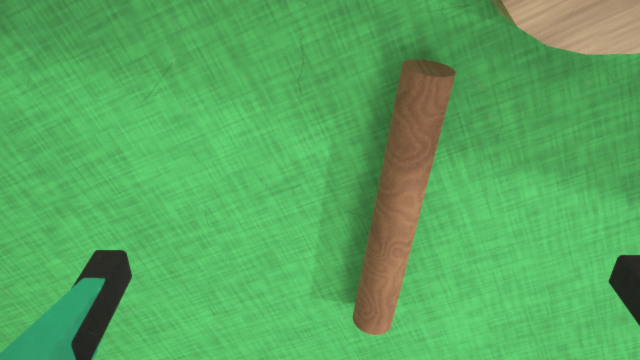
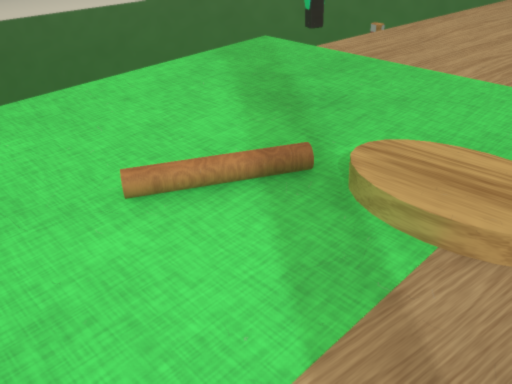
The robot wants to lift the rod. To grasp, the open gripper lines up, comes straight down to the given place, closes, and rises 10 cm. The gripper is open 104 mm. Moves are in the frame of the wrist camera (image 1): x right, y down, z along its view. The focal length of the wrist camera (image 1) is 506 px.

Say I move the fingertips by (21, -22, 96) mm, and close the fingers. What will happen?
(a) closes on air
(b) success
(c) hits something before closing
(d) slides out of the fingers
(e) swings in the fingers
b
